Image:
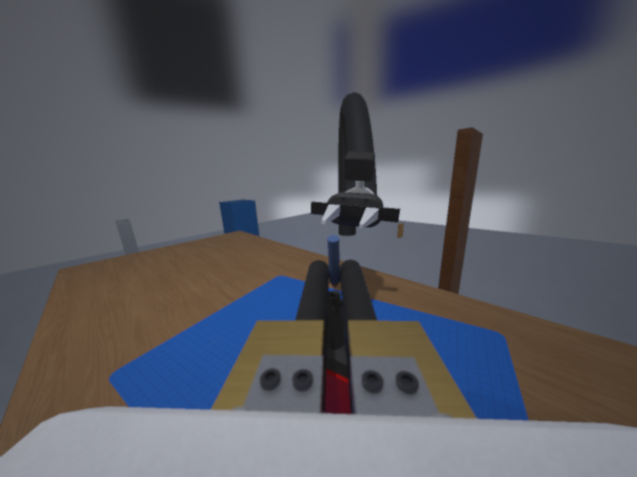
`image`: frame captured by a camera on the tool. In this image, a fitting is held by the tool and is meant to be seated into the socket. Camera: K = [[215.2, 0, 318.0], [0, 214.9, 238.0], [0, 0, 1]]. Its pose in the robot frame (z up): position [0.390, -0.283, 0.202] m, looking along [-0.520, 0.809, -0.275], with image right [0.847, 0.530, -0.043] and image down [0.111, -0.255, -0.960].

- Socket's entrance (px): (333, 294)
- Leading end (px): (335, 286)
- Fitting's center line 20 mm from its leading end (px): (334, 262)
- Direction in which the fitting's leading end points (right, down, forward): [0.07, 0.83, 0.55]
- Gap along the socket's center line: 7.5 mm
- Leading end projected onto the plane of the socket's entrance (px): (335, 296)
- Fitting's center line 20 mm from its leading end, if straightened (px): (334, 257)

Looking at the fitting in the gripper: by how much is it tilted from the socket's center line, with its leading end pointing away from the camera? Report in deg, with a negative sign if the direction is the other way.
17

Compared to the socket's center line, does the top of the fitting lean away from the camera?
No

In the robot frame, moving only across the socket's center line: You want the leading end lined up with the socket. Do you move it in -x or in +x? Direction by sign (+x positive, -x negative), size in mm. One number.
-2.5

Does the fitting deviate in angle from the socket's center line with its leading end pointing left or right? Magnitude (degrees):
1° right

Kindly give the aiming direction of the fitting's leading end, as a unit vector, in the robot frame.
[-0.13, 0.27, -0.95]

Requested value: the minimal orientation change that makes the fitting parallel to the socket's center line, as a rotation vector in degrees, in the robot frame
[-16, -8, 0]

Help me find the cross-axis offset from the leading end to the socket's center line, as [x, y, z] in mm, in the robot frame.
[-2.5, 1.4, 0.0]

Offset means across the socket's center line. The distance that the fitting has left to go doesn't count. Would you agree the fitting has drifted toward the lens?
Yes

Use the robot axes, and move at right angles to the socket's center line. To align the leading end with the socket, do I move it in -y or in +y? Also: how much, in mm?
1.4 mm +y
